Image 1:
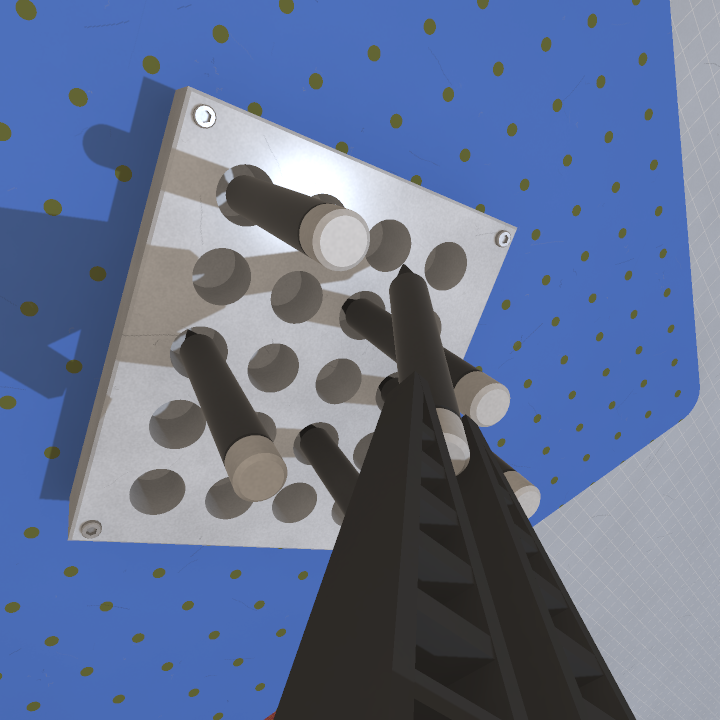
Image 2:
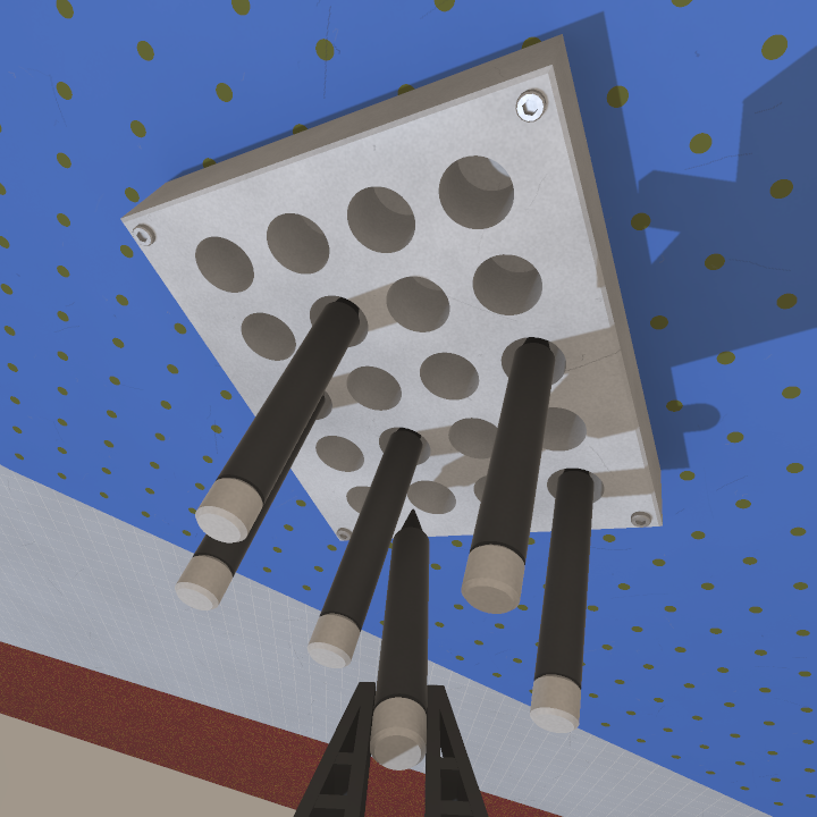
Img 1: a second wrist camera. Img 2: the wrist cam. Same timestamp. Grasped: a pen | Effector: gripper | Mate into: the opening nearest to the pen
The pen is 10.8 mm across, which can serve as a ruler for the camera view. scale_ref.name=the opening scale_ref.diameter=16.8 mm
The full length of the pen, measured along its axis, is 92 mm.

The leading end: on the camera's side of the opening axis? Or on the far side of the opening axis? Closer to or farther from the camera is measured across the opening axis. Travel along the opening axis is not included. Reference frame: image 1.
far side
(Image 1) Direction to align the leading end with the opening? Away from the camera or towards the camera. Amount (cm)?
0.3 cm towards
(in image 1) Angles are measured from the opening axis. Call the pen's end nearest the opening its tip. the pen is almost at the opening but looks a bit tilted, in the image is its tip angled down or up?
its tip is angled up.
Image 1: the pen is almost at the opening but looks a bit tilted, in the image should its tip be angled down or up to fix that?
its tip should be angled down.
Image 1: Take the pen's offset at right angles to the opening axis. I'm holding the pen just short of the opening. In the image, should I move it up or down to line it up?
up
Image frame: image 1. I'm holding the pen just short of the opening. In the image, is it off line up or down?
down
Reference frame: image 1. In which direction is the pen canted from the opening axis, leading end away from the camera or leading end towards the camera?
away
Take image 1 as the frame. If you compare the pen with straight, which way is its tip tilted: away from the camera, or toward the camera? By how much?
Away from the camera, 18.6 degrees
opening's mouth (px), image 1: (388,246)
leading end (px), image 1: (403,265)
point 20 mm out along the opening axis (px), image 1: (419,258)
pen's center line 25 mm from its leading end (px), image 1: (409,299)
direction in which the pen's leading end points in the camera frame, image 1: [0.00, -0.51, 0.86]
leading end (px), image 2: (413,510)
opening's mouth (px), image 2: (431,497)
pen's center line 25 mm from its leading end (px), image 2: (410,554)
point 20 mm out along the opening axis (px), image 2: (416,546)
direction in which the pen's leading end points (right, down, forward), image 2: [0.04, -0.35, 0.94]
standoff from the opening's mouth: 0.9 cm
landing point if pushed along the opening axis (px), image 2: (419,490)
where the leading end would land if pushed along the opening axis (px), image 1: (391,260)
